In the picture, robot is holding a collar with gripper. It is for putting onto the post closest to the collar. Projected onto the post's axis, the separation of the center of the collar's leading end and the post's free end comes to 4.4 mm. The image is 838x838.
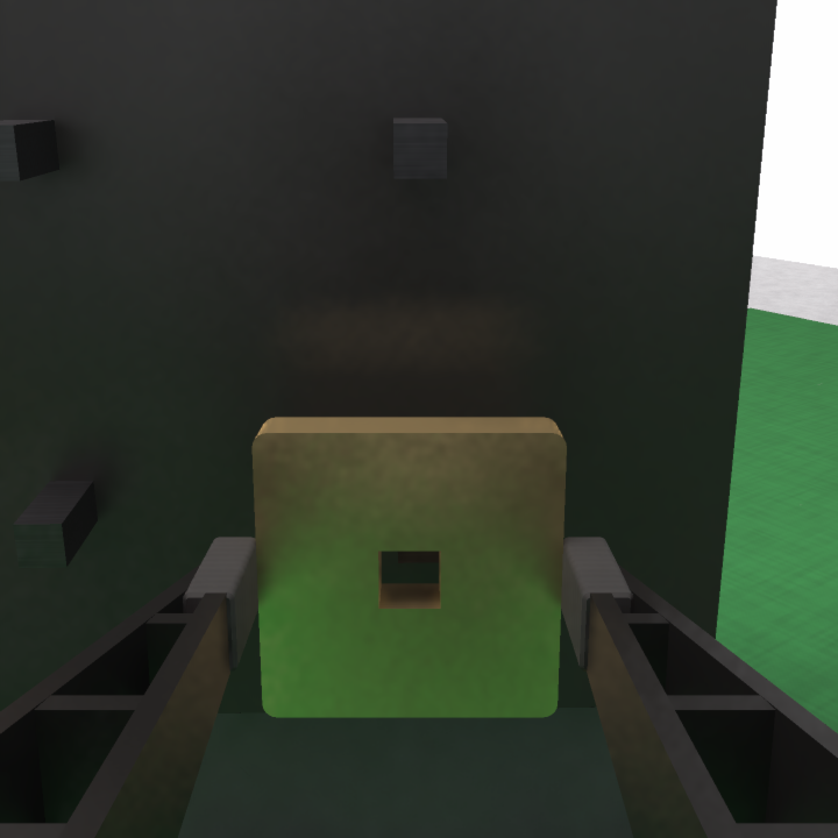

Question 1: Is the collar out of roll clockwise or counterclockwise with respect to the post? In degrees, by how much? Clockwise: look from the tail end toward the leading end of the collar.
0°
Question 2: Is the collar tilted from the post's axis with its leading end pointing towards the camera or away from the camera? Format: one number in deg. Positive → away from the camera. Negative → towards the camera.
4
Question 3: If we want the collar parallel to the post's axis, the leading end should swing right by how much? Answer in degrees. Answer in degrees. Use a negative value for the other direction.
-1
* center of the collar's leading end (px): (410, 556)
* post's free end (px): (421, 541)
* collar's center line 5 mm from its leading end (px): (409, 568)
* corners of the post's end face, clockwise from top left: (397, 519), (445, 519), (445, 562), (397, 563)
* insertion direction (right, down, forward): [-0.02, -0.31, 0.95]
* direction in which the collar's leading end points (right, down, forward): [0.00, -0.24, 0.97]
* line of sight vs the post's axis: 25°
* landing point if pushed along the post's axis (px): (409, 544)
